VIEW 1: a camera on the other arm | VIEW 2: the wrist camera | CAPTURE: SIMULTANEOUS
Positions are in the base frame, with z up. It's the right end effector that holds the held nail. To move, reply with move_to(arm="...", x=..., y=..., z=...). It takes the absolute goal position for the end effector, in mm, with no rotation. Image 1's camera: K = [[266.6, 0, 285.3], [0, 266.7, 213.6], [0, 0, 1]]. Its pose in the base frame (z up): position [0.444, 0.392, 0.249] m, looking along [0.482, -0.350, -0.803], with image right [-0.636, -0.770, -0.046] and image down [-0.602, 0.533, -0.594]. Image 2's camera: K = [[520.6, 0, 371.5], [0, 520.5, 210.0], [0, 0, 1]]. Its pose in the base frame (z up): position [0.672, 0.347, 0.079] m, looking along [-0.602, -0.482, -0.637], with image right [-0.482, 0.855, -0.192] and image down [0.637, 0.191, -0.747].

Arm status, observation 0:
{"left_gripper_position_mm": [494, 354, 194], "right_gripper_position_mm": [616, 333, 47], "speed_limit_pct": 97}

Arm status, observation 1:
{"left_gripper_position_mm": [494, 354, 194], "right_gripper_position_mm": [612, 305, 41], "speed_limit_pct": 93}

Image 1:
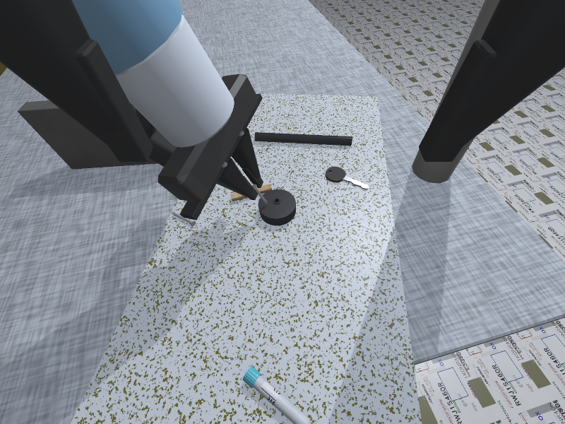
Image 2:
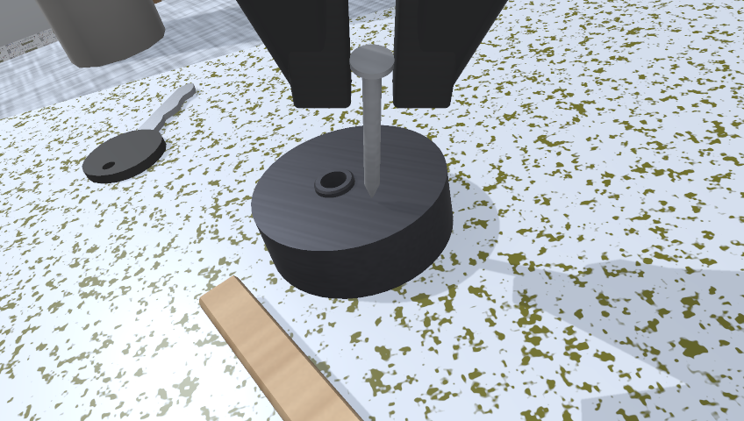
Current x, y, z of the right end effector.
[612, 305, 41]
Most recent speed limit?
93%
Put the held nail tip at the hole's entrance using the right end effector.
move_to(arm="right", x=609, y=294, z=41)
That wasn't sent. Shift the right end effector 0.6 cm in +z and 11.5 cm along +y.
move_to(arm="right", x=612, y=420, z=47)
